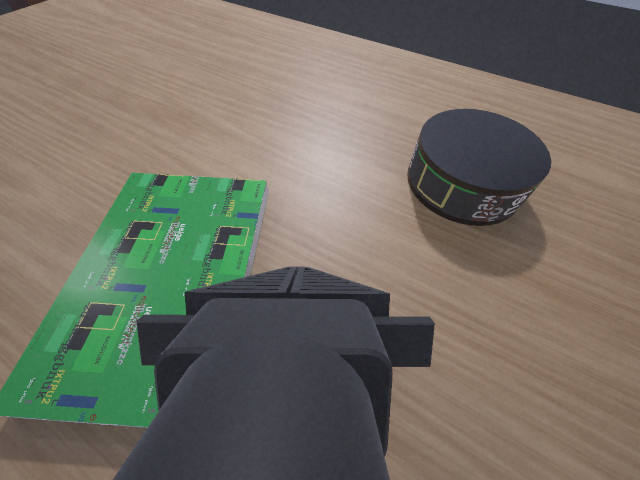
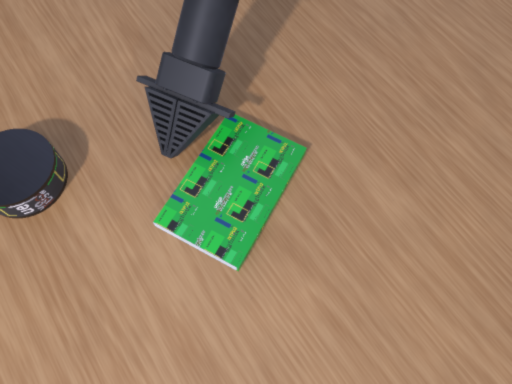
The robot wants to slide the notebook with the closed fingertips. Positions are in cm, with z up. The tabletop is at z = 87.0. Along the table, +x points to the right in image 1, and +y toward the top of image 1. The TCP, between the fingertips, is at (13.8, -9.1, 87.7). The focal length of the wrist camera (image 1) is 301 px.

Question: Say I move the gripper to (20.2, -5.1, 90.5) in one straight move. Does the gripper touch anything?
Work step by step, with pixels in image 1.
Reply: Path of the gripper's tip: (298, 280) to (408, 197)
Height above the table: 0.7 cm to 3.5 cm
Nothing is in the way.
Answer: No.

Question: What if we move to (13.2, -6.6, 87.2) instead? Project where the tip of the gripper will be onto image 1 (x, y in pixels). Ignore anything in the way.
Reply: (291, 248)
